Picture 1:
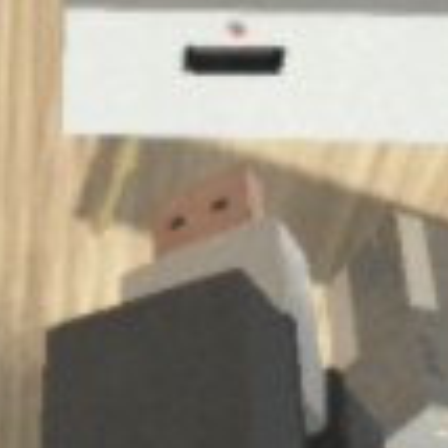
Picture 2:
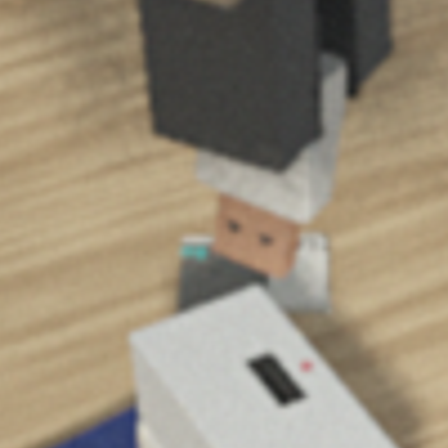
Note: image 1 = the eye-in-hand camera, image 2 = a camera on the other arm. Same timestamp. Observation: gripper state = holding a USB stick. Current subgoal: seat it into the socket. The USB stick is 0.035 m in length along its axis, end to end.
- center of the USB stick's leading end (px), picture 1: (204, 193)
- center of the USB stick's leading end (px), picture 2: (254, 258)
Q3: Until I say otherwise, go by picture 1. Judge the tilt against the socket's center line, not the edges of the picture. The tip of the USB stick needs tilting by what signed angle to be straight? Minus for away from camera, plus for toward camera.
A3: +10°
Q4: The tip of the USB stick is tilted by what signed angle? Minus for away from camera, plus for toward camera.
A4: -10°
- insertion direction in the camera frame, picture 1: [0.07, -0.80, 0.60]
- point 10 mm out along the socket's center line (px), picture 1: (237, 120)
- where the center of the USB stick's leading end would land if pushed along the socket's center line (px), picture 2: (261, 363)
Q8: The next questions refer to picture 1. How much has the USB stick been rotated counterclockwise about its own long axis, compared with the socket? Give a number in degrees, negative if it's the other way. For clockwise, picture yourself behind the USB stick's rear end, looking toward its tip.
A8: 33
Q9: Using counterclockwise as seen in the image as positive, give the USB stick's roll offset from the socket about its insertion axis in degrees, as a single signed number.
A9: 33
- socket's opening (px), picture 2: (276, 379)
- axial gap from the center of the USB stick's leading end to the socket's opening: 21 mm
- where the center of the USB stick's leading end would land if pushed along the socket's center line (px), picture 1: (198, 61)
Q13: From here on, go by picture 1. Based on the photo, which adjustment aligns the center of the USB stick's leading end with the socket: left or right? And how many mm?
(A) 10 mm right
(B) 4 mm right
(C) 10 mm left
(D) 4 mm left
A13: B
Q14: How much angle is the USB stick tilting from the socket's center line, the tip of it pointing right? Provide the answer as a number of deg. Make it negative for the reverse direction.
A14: -1
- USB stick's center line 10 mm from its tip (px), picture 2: (261, 202)
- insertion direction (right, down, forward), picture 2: [0.01, 0.72, 0.69]
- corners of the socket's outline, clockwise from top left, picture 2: (242, 361), (271, 349), (310, 397), (280, 409)
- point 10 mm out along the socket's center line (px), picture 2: (272, 330)
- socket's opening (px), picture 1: (233, 60)
